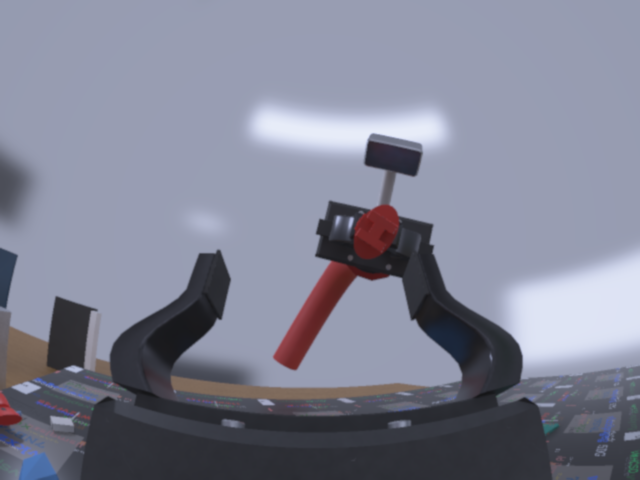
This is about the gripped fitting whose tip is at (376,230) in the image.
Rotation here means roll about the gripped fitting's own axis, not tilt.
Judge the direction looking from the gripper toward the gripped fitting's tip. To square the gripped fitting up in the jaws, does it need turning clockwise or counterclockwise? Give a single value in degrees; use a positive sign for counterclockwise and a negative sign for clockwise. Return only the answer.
-20
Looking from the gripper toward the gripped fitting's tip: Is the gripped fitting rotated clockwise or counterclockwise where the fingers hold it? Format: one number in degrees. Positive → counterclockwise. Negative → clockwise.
+20
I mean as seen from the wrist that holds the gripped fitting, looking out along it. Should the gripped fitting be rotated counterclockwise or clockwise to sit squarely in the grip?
Clockwise
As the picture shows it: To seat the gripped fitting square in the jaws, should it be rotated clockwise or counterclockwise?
Counterclockwise
